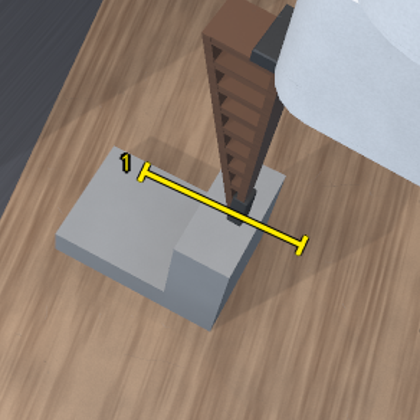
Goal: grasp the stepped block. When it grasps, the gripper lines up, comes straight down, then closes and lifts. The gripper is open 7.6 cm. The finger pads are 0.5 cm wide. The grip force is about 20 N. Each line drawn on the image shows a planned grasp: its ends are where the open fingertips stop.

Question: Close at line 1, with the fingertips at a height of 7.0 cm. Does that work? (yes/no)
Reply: no
